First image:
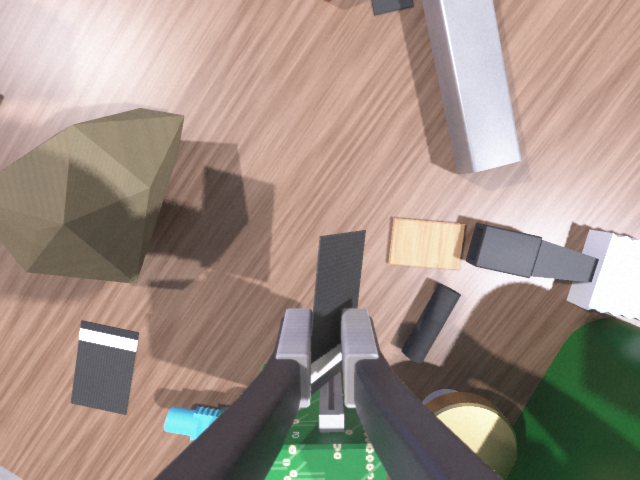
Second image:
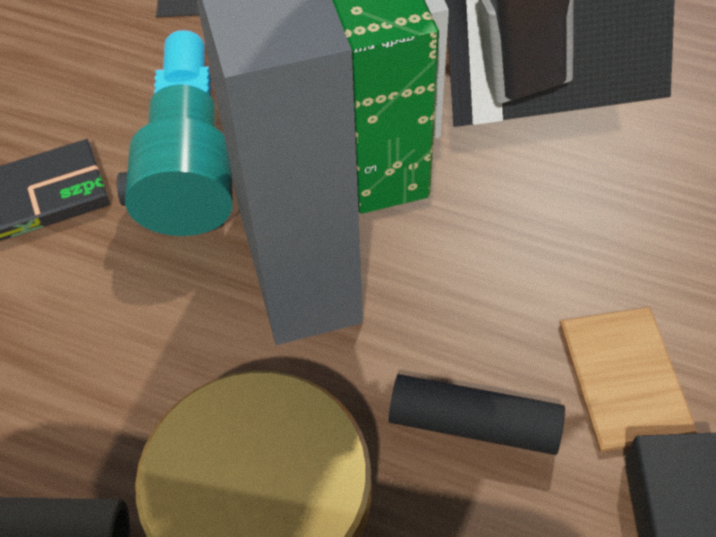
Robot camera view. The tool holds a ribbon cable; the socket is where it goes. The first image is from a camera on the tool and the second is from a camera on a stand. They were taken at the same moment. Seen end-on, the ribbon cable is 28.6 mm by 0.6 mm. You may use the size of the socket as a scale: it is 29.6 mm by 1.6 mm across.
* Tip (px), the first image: (330, 378)
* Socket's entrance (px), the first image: (330, 381)
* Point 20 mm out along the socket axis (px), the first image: (329, 319)
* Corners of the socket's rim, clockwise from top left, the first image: (328, 359), (332, 359), (334, 409), (328, 409)
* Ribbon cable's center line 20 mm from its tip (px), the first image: (337, 315)
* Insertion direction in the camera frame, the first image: [0.03, 0.99, 0.14]
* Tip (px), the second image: (449, 56)
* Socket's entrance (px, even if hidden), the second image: (439, 66)
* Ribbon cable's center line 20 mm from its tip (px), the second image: (549, 43)
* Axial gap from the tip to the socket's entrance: 2.0 mm
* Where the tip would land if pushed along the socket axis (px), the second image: (439, 59)
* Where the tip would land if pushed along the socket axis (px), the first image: (330, 384)

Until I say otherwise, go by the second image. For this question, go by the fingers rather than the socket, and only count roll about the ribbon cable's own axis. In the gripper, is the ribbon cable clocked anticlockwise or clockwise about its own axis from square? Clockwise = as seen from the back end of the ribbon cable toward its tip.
Clockwise

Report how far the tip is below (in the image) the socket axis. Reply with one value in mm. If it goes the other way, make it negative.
-1.4

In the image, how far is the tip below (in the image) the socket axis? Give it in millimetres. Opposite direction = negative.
-1.4

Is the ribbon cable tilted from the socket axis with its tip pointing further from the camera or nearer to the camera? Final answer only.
Further

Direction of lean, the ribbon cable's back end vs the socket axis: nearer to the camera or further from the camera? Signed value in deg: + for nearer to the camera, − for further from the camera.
5

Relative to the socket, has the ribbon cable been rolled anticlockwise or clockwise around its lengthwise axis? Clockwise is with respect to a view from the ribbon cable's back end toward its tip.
Clockwise

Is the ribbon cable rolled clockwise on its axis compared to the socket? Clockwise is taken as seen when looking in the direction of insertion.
Yes

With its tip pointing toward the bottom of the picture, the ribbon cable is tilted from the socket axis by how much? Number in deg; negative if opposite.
-5
